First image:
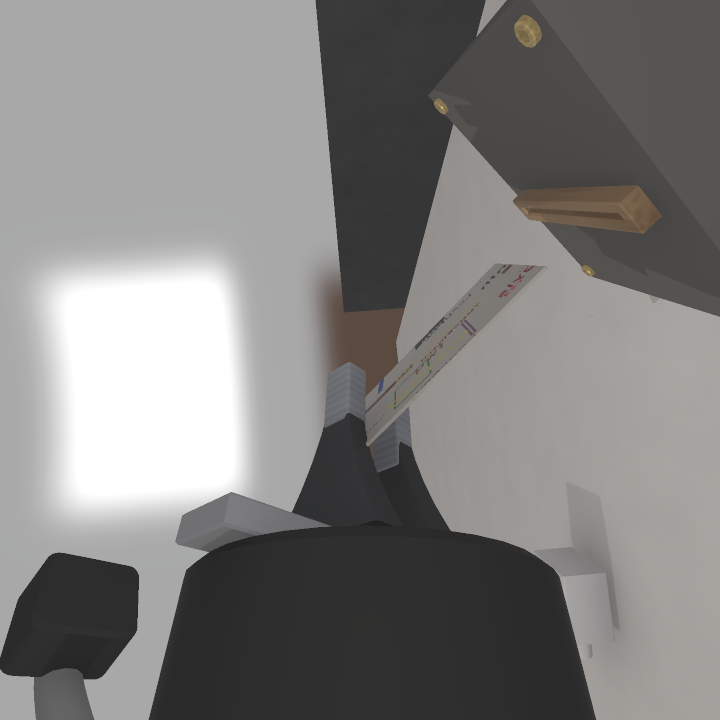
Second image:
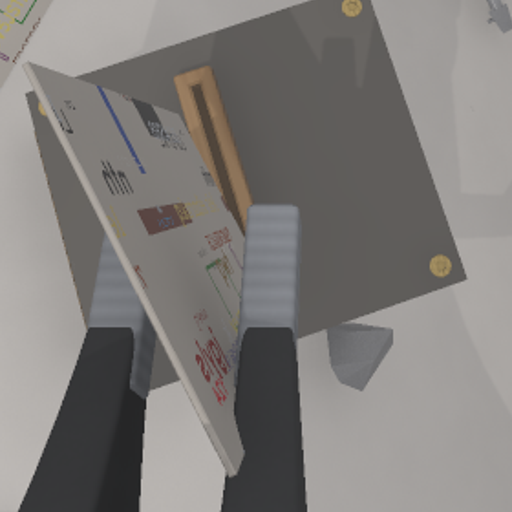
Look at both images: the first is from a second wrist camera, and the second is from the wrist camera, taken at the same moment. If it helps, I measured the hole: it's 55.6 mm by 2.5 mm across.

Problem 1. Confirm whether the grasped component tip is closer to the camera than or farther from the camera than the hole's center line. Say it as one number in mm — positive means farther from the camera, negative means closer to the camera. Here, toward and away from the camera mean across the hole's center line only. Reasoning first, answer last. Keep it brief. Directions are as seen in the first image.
Tip at [516, 265], hole at [563, 214]
Gap along the axis ≈ 20.4 mm
Pushed straight in, it lands at [571, 209]
Its miss has a component of 9.5 px closer to the camera
Scale that way ≈ 1.16 px/mm
Offset = 9.5 / 1.16 = 8.2 mm
Final answer: -8.2
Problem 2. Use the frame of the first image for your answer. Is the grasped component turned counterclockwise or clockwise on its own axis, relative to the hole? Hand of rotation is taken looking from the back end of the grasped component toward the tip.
counterclockwise
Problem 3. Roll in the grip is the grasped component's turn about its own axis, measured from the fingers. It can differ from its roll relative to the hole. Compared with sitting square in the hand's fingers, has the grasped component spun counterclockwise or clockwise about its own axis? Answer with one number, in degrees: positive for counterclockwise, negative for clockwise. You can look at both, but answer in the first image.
30
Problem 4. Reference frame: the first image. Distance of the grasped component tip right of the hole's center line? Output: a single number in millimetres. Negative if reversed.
0.7
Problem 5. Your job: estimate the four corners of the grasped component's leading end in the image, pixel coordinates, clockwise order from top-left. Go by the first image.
[496, 263], [543, 265], [546, 268], [498, 264]
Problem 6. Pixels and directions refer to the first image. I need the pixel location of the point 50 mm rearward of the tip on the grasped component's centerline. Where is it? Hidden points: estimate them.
[397, 385]
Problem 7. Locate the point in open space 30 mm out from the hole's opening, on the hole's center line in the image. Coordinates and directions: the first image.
[488, 290]
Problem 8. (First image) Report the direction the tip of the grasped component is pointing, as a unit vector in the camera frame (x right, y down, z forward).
[0.67, -0.71, -0.23]
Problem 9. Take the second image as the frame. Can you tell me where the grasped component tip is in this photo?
[232, 219]
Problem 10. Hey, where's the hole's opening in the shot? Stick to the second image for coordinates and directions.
[226, 188]
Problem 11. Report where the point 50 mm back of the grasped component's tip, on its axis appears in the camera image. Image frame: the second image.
[187, 237]
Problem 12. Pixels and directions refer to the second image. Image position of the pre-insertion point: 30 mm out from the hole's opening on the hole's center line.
[204, 190]
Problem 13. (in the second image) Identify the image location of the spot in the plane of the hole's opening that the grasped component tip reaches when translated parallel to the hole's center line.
[244, 215]
